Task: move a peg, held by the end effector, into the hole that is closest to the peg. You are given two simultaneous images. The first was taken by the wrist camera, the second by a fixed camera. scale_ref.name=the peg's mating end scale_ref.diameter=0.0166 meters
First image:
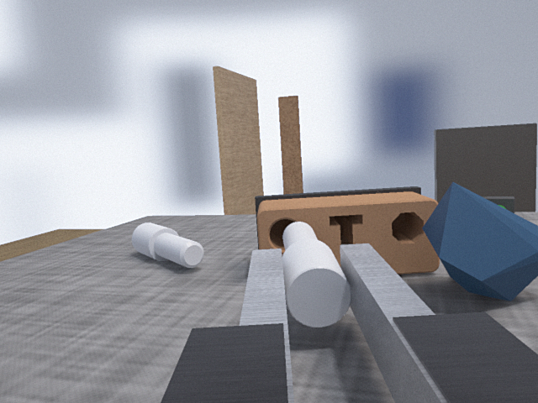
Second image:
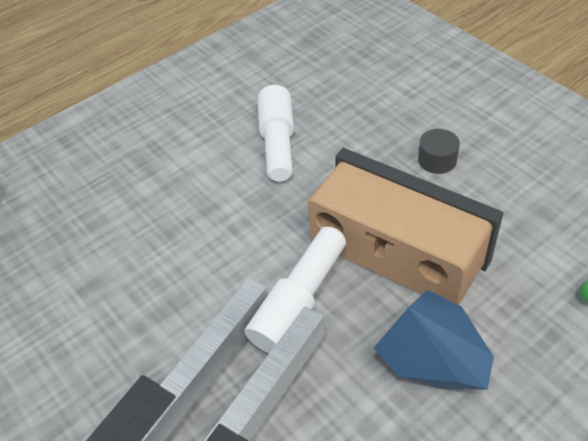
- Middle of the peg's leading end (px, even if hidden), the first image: (298, 236)
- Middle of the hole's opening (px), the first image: (285, 235)
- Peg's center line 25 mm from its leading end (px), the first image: (303, 251)
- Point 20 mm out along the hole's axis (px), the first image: (286, 243)
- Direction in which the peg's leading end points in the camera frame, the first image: [-0.03, -0.21, 0.98]
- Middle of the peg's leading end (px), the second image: (334, 234)
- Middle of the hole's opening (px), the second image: (329, 224)
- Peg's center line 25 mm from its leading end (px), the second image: (313, 267)
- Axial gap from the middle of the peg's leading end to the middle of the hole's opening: 4.6 mm
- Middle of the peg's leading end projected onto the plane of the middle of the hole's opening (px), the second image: (339, 229)
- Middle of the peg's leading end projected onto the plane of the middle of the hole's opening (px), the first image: (297, 234)
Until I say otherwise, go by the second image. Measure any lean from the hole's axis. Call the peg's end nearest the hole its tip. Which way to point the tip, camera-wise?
Away from the camera.
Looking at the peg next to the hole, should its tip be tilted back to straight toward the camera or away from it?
Its tip should be tilted back away from the camera.
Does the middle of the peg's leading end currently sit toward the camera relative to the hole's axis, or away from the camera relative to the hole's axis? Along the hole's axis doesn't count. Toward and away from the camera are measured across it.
Toward
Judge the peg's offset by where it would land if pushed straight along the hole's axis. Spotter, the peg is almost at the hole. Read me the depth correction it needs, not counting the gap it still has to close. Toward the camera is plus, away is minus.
-2.8 mm
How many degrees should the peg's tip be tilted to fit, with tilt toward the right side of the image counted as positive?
4°
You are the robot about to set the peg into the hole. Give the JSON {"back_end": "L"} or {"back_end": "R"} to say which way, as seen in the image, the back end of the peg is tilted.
{"back_end": "R"}
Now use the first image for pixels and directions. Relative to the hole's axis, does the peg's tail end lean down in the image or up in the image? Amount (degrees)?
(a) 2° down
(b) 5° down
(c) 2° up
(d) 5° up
b
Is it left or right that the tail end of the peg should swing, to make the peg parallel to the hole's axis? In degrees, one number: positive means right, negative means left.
-2
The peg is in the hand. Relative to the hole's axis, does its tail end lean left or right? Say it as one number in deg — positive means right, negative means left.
2
